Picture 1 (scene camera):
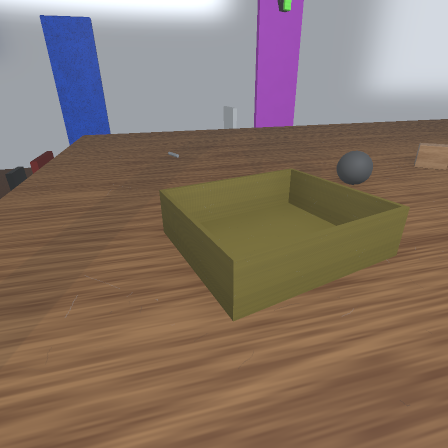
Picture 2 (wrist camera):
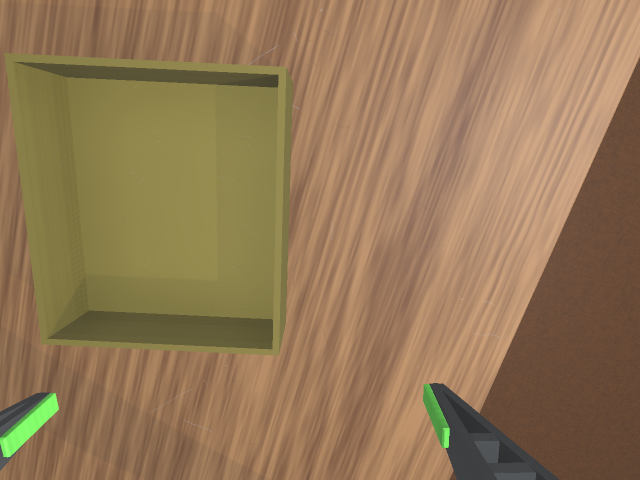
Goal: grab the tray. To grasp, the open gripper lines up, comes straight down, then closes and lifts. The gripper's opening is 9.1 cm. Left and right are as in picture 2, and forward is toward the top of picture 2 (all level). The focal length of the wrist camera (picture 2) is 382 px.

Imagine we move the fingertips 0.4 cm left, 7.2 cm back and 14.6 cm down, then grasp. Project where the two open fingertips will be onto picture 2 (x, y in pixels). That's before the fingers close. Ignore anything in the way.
(216, 355) and (353, 352)

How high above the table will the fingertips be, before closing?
3.1 cm

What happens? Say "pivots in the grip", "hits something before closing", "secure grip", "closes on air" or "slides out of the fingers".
closes on air
